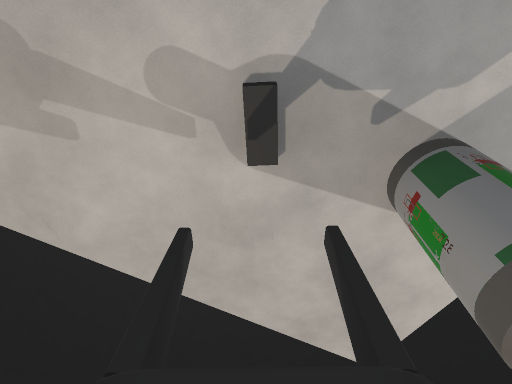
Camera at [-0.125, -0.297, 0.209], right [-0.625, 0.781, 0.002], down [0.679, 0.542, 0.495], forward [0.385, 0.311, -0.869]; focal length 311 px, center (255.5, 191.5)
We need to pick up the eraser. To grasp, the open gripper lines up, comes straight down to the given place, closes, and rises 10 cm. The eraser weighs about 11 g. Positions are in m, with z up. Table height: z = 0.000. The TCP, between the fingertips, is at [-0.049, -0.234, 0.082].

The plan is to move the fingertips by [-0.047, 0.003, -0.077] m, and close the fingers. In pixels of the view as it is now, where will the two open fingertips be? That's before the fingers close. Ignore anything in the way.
[254, 125] and [355, 123]

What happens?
A finger hits the eraser on the way in.

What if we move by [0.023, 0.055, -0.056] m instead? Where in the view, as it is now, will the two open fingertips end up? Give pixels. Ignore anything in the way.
[249, 246] and [340, 244]

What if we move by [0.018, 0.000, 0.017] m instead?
[165, 280] and [304, 279]

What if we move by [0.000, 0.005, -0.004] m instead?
[202, 236] and [330, 235]

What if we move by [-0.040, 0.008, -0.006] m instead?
[253, 186] and [392, 184]
